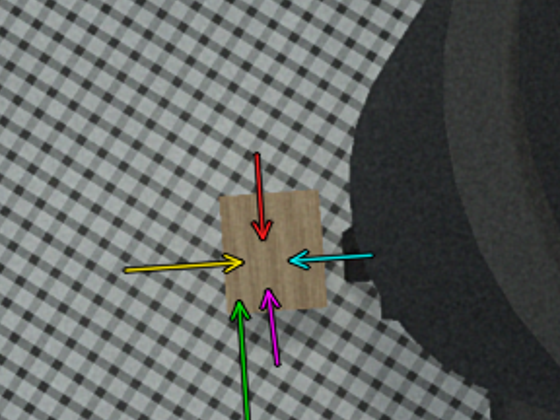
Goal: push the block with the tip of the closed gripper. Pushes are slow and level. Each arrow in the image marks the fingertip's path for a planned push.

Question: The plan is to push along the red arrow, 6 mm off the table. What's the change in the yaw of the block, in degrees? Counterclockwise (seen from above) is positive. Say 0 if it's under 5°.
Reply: 0
